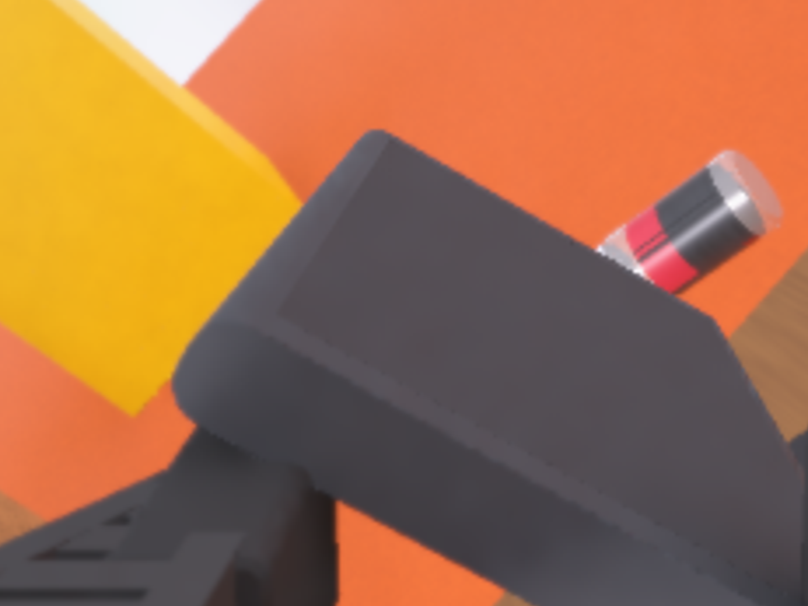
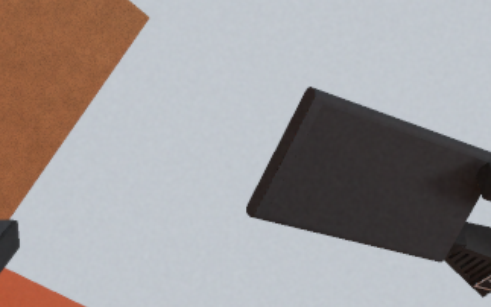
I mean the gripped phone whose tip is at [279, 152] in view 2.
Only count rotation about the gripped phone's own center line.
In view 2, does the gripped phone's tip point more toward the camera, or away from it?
toward
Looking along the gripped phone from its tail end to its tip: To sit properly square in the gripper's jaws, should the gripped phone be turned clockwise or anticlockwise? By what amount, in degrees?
anticlockwise, 30°
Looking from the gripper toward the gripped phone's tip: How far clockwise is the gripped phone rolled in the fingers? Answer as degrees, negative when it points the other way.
30
